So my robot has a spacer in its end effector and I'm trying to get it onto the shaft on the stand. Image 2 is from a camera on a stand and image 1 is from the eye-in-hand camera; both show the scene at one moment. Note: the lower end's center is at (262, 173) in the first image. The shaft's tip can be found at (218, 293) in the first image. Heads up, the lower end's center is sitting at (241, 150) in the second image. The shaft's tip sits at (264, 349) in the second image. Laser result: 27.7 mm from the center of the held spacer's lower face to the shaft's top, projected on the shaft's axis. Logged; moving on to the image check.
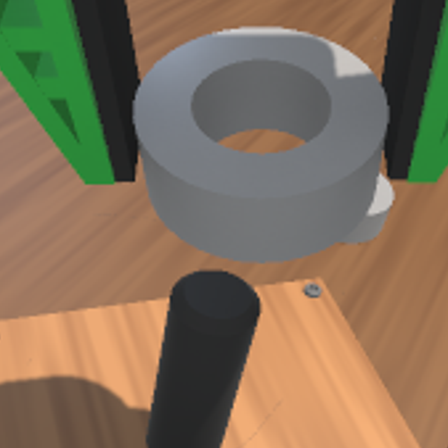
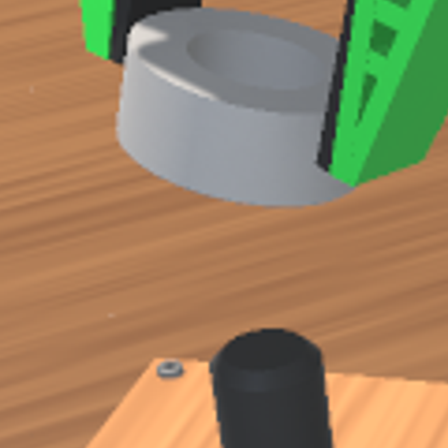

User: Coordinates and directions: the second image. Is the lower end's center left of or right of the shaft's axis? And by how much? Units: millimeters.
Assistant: right, 0.6 mm

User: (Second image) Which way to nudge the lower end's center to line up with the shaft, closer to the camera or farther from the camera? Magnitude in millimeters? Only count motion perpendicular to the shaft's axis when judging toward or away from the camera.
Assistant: closer, 3.3 mm

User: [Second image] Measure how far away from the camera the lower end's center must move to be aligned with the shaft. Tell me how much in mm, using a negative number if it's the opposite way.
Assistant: -3.3
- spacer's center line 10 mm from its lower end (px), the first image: (261, 119)
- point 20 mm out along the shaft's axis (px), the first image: (239, 201)
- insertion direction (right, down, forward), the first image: [-0.23, 0.72, 0.65]
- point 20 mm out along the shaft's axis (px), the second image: (246, 215)
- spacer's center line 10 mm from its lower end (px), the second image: (253, 78)
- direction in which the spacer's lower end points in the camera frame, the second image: [-0.22, 0.82, 0.53]
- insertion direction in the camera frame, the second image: [0.05, 0.82, 0.57]
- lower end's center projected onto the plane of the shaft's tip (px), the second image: (266, 337)
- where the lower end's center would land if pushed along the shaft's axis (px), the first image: (229, 306)

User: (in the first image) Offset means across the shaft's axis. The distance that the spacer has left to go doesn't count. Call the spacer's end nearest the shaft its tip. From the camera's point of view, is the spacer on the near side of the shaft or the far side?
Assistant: The near side.

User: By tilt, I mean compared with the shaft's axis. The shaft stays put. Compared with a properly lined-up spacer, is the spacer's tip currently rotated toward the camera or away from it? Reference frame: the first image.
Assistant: The tip is rotated 12° away from the camera.

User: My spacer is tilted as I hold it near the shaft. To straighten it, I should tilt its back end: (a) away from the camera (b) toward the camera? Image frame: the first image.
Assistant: a
